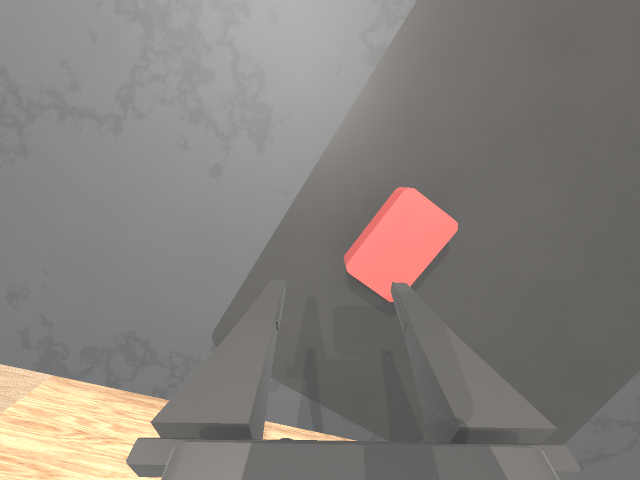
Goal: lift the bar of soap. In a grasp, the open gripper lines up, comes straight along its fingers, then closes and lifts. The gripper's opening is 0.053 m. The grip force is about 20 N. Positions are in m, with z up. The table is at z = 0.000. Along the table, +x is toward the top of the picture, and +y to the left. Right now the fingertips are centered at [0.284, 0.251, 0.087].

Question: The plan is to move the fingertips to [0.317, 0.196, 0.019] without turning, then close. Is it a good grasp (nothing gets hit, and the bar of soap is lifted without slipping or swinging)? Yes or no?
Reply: No

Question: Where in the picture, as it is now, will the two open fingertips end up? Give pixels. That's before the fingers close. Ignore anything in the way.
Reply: [372, 206] and [445, 207]

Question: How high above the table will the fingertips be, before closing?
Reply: 0.019 m
